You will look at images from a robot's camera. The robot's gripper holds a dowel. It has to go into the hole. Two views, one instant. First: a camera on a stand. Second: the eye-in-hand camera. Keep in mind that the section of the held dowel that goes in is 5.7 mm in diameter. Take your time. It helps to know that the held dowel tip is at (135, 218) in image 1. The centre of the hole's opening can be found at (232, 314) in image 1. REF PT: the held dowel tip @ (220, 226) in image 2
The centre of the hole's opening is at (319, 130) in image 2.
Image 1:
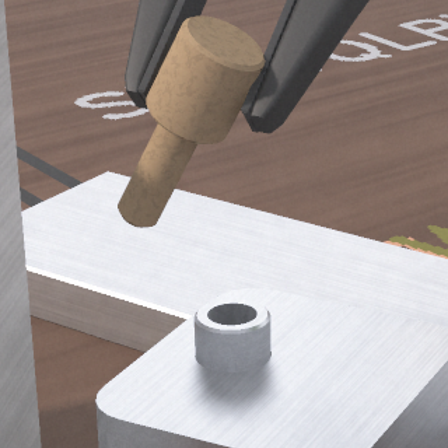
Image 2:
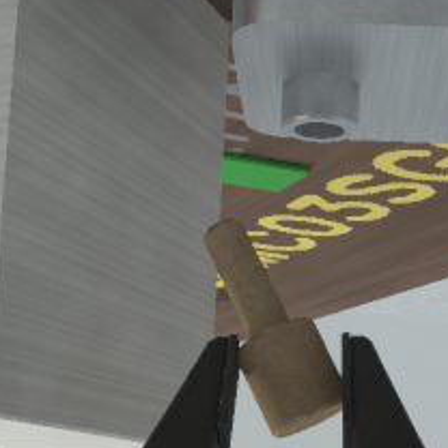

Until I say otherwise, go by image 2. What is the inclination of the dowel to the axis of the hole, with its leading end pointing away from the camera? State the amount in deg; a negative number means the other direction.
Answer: 5

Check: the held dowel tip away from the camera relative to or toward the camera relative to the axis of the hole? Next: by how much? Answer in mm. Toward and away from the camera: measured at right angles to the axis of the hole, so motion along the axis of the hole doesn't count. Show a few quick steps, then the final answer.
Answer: Image 2: leading end at (220, 226), hole at (319, 130)
Image 1: leading end at (135, 218), hole at (232, 314)
Let g be the gap along the axis, d the offset away from image 2's camera, and s the offset to the right in image 2
s ≈ -12.5 mm
In image 2 it looks 13.0 mm out along the axis: 0.95 g + 0.32 d + 0.01 s = 13.0
In image 1 it looks 13.0 mm out along the axis: 0.9 g - 0.37 d - 0.23 s = 13.0
Solving: g = 12.7 mm, d = 3.4 mm
So: 3.4 mm away

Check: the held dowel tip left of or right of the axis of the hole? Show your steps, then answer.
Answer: Leading end at (220, 226), hole at (319, 130)
Gap along the axis ≈ 12.7 mm
Pushed straight in, it lands at (224, 134)
Its miss has a component of 94.3 px left
Scale that way ≈ 7.53 px/mm
Offset = 94.3 / 7.53 = 12.5 mm
So: Left
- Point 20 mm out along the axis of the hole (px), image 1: (228, 174)
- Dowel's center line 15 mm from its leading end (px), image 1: (180, 129)
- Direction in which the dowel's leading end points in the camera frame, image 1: [-0.45, 0.74, 0.50]
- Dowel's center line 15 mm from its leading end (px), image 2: (267, 325)
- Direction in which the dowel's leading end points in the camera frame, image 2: [-0.43, -0.88, 0.18]
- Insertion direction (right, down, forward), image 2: [0.04, -0.99, 0.14]
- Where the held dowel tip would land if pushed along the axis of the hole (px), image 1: (139, 304)
